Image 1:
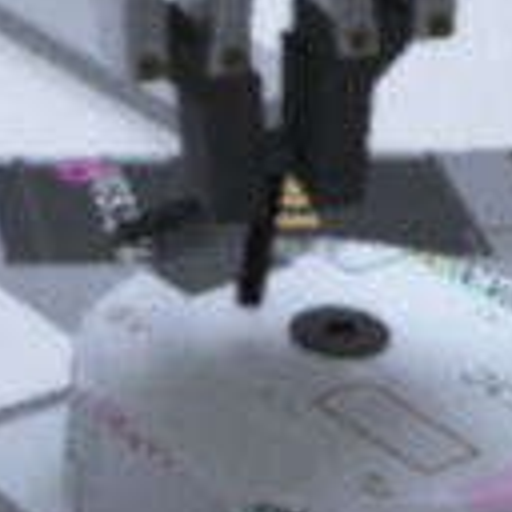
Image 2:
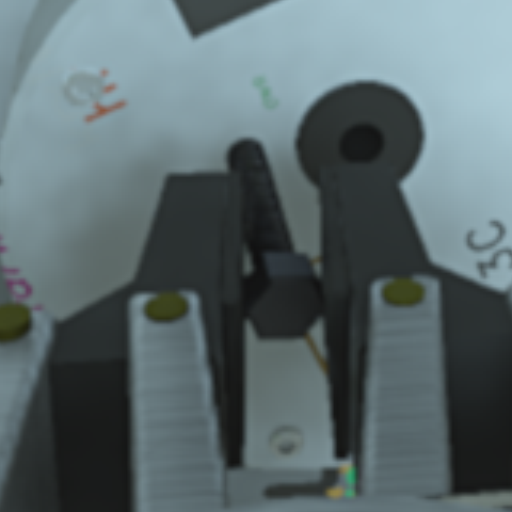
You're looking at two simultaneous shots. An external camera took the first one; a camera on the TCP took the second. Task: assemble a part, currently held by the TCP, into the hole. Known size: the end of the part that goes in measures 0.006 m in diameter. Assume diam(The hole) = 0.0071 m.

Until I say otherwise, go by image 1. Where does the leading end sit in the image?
[248, 302]

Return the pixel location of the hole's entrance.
[340, 327]

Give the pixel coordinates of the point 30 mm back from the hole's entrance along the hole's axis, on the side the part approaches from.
[357, 188]

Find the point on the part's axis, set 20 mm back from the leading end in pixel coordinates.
[265, 211]

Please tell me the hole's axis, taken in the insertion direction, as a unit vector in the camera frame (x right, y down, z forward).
[-0.01, 0.87, 0.49]

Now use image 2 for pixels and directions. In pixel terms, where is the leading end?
[245, 154]

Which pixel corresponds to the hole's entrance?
[361, 144]

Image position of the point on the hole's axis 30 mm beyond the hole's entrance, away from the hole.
[401, 257]

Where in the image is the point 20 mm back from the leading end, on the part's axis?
[267, 236]

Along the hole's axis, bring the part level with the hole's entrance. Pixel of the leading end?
[242, 136]

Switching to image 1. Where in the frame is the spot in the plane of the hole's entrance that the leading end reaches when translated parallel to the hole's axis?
[246, 326]

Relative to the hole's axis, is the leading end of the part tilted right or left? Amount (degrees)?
4° left

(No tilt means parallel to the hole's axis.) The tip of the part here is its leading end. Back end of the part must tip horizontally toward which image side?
Left
